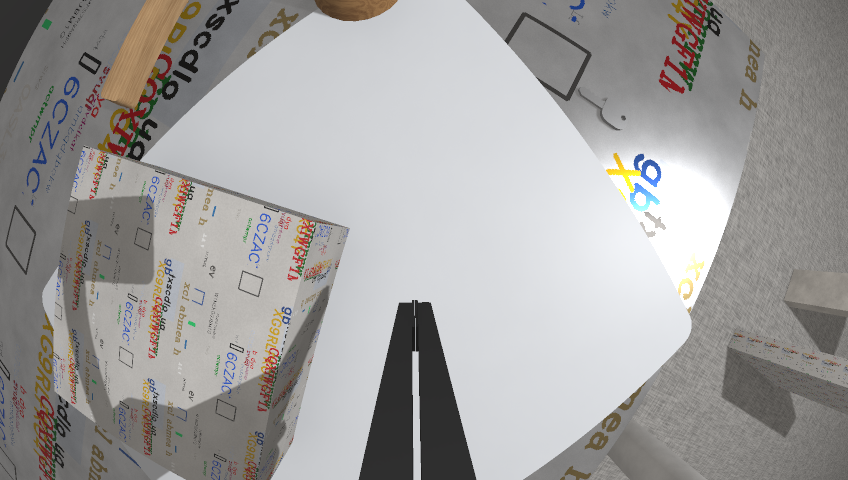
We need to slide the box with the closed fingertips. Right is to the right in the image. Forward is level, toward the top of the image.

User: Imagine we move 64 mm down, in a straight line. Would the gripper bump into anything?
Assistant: No
